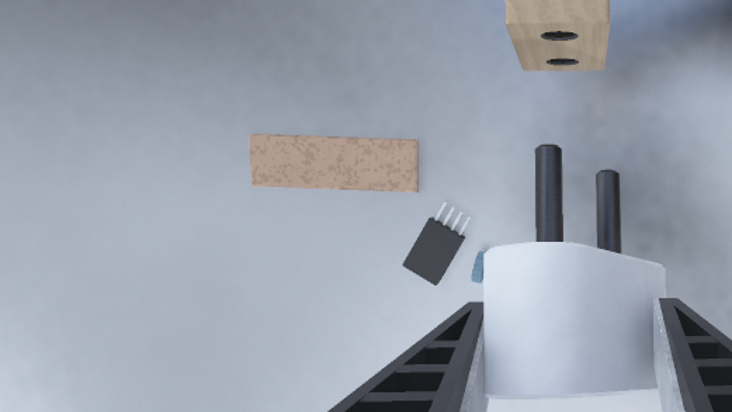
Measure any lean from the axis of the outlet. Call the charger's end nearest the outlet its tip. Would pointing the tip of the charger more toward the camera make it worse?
No

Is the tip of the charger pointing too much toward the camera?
No

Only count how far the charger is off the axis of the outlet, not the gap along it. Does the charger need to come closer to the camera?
No.

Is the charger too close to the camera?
Yes.

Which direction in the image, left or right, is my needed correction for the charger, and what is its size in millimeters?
Left, 3.0 mm
